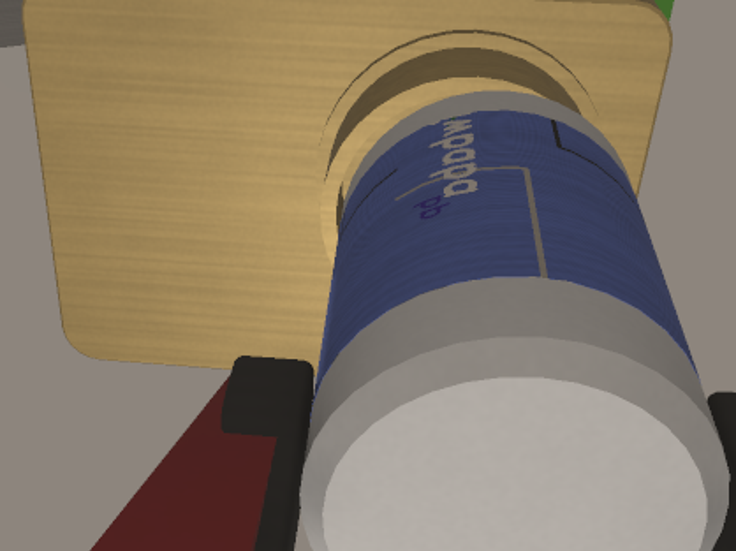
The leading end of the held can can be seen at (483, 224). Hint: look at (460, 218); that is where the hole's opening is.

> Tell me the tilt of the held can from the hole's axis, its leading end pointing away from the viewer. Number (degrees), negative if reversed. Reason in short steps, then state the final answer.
If it were straight, the held can would be seen about 25° from end-on
It's seen about 27° from end-on
Its tail end leans 27 - 25 = 2° away from the viewer, so its leading end points toward the viewer
Answer: -2
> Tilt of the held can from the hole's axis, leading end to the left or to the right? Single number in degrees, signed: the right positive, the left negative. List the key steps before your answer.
Leading end at (483, 224)
50 mm back along its center line: (508, 521)
If it were straight, that would be at (511, 502)
The difference has a component of 4.2 px to the left
At about 13.22 px/mm, that's 4.2 / 13.22 = 0.3 mm
Its tail end leans asin(0.3 / 50) = 0° that way
Answer: 0
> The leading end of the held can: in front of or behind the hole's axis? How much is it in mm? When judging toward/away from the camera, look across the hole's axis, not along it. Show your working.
Leading end at (483, 224), hole at (460, 218)
Gap along the axis ≈ 29.0 mm
Pushed straight in, it lands at (474, 134)
Its miss has a component of 81.9 px toward the viewer
Scale that way ≈ 6.64 px/mm
Offset = 81.9 / 6.64 = 12.3 mm
Answer: 12.3 mm in front
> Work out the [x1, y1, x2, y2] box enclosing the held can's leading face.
[359, 102, 612, 328]
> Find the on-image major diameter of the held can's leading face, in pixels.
255
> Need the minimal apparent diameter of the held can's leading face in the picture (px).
224
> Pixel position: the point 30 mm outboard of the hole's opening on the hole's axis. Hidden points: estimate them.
(466, 322)
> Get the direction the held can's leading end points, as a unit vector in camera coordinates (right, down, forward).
[0.11, -0.62, 0.78]
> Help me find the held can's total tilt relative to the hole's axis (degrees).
2
